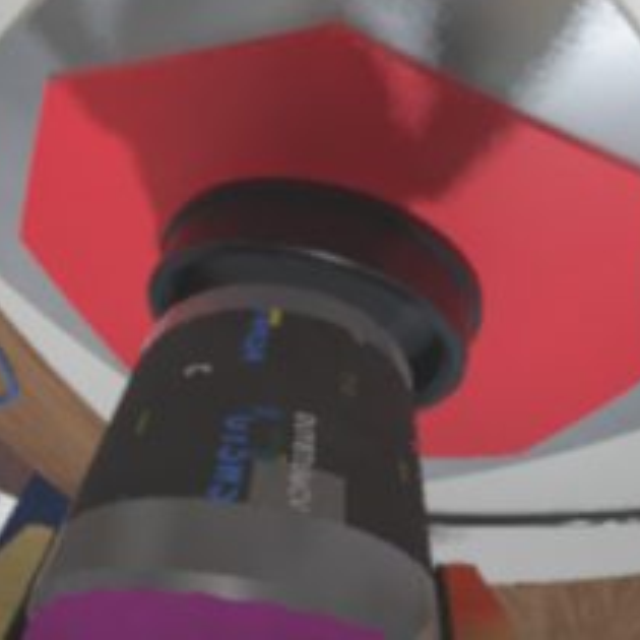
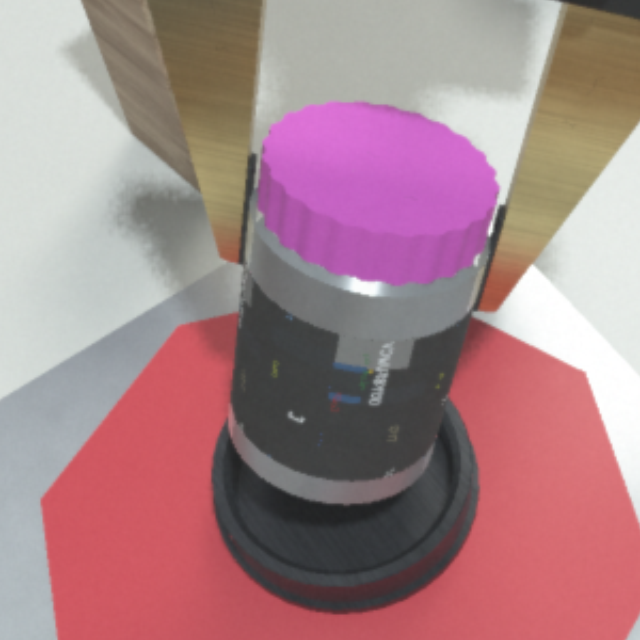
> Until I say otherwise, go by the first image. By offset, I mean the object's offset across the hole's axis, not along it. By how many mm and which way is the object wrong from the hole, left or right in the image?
2.6 mm left

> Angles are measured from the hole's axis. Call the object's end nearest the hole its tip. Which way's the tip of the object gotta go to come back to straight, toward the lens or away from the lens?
Toward

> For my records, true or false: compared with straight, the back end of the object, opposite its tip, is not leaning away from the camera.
True

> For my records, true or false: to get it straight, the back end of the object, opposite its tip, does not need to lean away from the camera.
False

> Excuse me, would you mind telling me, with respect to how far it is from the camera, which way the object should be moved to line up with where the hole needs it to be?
Farther from the camera

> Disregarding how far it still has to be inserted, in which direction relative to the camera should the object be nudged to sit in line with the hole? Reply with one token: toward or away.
away

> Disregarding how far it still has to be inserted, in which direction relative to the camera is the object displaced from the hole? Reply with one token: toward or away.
toward

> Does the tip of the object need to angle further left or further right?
Further right

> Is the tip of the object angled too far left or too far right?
Too far left

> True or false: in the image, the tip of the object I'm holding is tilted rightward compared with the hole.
False
